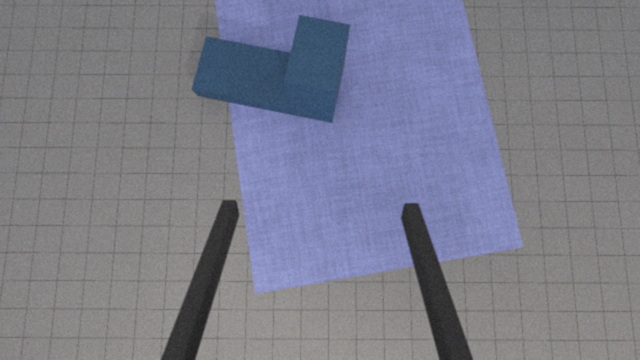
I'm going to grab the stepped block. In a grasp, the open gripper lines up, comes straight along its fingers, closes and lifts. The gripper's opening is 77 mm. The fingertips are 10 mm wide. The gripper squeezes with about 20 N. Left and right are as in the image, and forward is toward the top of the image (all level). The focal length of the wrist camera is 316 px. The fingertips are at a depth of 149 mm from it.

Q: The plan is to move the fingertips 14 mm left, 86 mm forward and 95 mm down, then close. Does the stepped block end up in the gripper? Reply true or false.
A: false

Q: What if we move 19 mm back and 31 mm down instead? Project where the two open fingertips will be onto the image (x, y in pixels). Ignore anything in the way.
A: [251, 243] and [388, 245]

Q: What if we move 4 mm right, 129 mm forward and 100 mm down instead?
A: [278, 57] and [370, 58]

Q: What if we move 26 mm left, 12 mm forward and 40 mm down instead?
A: [213, 189] and [341, 192]

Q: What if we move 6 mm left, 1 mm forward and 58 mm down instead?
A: [251, 209] and [369, 211]
